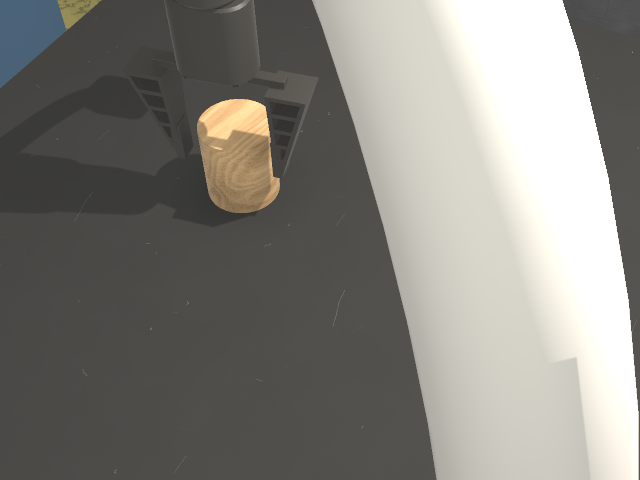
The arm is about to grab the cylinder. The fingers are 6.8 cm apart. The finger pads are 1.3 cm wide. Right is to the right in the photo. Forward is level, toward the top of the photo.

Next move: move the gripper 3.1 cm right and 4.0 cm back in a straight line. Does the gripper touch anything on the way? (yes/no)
yes
